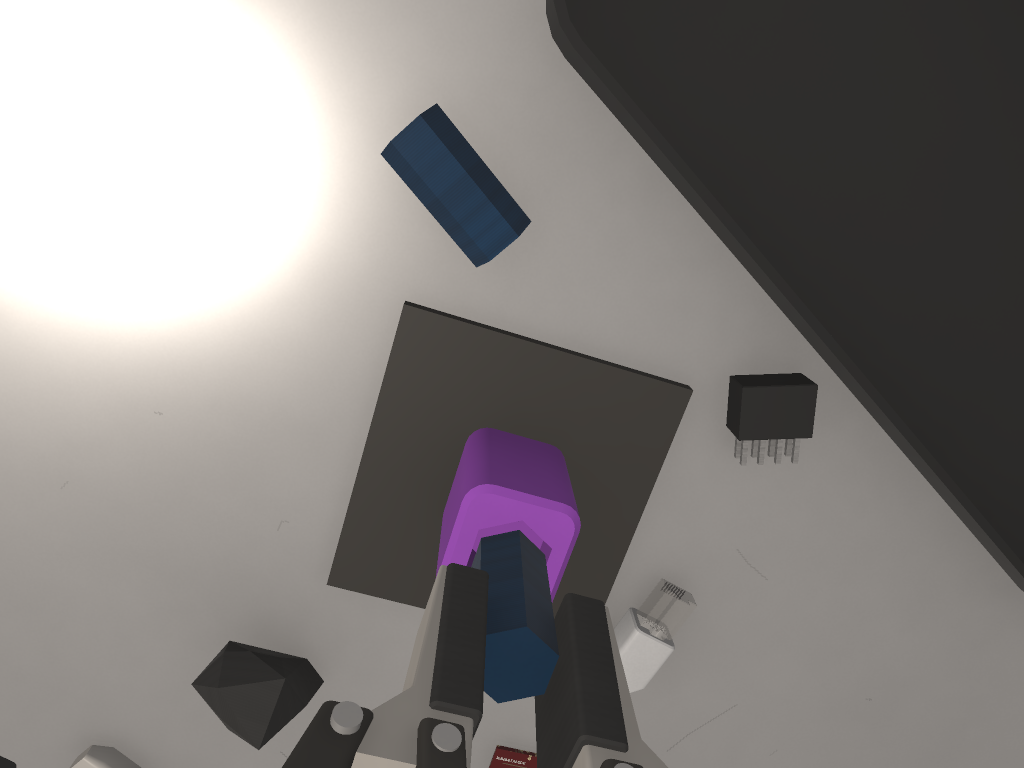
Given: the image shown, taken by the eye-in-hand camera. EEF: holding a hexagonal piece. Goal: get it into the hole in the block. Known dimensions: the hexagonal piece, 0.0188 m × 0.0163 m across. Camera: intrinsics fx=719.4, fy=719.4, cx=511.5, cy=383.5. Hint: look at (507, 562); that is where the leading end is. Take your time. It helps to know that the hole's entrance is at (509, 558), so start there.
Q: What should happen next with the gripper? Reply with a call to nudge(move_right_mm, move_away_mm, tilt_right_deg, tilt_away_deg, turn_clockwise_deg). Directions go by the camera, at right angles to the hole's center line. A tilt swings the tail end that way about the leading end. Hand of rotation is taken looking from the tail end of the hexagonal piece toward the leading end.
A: nudge(0.4, 0.1, 0, 0, 0)
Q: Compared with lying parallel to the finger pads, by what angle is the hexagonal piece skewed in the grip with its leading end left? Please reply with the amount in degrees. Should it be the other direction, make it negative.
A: 0
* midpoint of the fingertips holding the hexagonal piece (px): (511, 620)
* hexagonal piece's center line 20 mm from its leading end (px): (509, 612)
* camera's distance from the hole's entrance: 18.3 cm
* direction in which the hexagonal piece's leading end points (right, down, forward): [-0.03, -0.31, 0.95]
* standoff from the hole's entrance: 2 mm
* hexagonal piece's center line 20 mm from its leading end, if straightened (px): (510, 612)
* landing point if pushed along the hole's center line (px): (507, 557)
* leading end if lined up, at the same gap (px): (509, 562)
